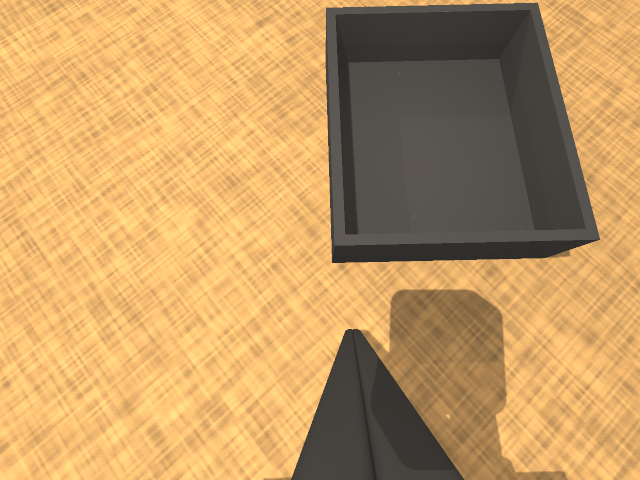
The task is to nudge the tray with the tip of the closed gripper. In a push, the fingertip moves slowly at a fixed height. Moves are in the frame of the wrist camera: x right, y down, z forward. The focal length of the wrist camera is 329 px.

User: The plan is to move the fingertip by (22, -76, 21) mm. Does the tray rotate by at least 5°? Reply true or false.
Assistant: true
